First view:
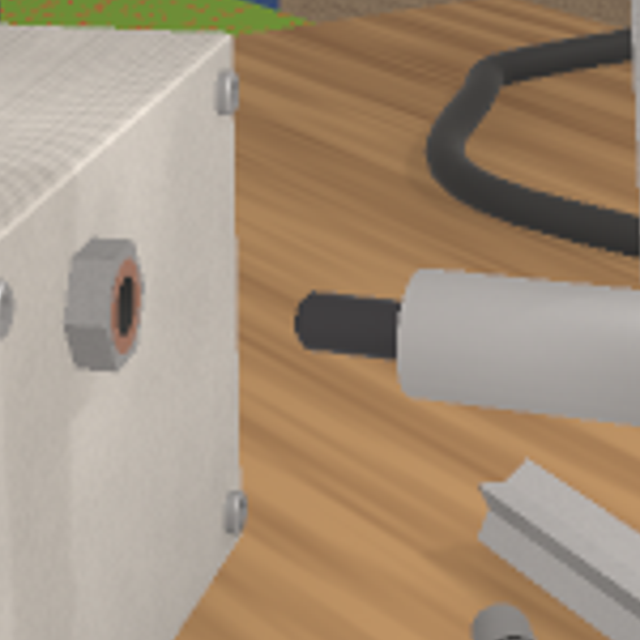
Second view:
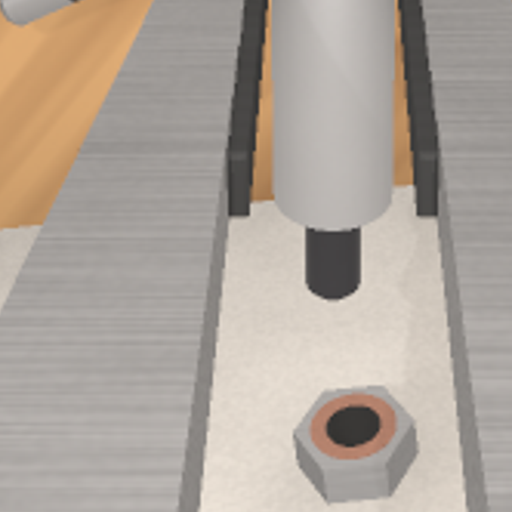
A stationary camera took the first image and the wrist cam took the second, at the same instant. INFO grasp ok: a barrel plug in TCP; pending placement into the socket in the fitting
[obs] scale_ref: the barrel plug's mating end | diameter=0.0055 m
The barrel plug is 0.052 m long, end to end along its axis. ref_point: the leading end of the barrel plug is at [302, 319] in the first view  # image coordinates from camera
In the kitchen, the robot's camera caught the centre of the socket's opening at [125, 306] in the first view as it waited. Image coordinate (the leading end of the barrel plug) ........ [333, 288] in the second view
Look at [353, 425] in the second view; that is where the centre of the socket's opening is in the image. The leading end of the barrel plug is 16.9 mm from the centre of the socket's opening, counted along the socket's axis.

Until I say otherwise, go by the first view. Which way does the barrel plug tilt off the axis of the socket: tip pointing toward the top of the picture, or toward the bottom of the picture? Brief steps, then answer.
Tip at [302, 319]
30 mm back along its center line: [628, 356]
If it were straight, that would be at [635, 345]
The difference has a component of 11.4 px toward the bottom of the picture
At about 11.44 px/mm, that's 11.4 / 11.44 = 1.0 mm
Its tail end leans asin(1.0 / 30) = 2° that way, so its tip points toward the top of the picture
Final answer: Up

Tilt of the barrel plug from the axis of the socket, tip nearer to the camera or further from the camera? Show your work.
If it were straight, the barrel plug would be seen about 77° from end-on
It's seen about 70° from end-on
Its tail end leans 77 - 70 = 7° nearer to the camera, so its tip points further from the camera
Final answer: Further
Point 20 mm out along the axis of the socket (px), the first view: [334, 322]
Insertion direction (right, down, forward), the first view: [-0.93, -0.05, 0.36]
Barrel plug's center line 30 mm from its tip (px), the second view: [333, 21]
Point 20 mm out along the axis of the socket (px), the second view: [329, 262]
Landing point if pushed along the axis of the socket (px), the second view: [352, 426]
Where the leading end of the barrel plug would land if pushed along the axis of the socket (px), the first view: [125, 305]
